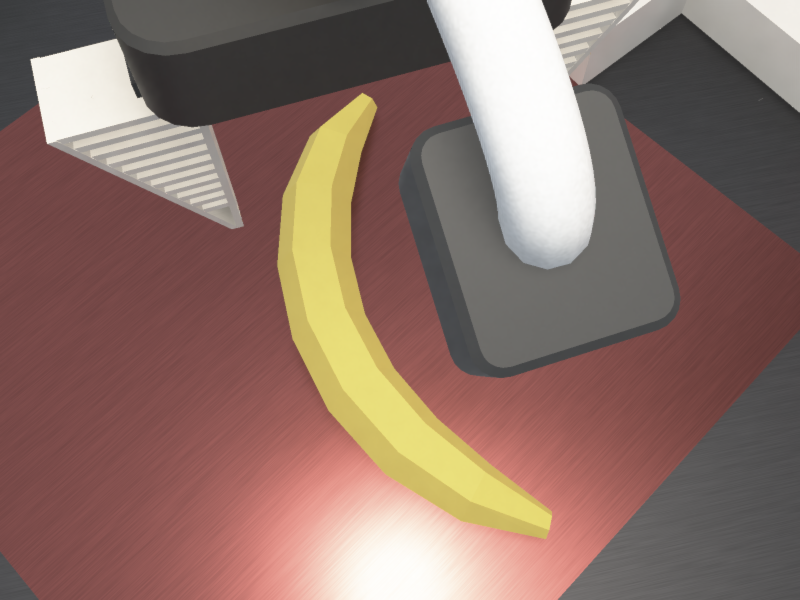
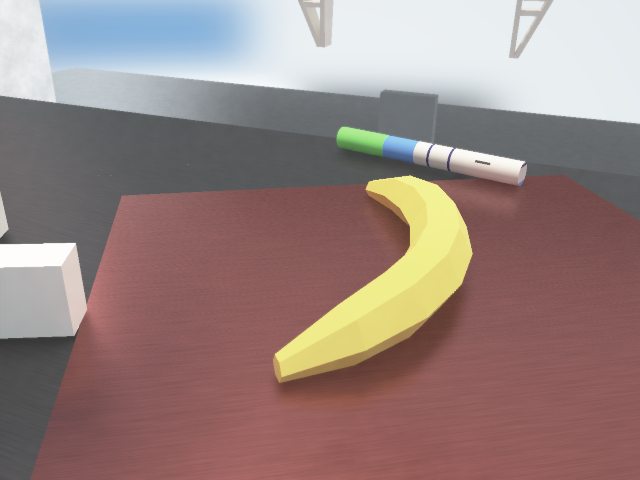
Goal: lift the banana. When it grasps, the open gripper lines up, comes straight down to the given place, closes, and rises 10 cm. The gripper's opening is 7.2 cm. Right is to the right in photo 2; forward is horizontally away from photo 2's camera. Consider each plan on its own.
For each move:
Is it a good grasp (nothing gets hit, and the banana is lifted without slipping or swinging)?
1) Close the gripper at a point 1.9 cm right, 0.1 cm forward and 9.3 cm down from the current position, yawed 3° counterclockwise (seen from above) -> Yes.
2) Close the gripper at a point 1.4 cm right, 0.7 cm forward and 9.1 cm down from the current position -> Yes.
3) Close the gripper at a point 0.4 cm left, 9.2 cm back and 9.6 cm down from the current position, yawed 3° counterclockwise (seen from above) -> No.
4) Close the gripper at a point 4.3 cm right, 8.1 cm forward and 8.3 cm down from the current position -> No.
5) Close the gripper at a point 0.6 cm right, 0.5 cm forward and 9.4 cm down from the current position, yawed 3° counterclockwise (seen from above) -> Yes.
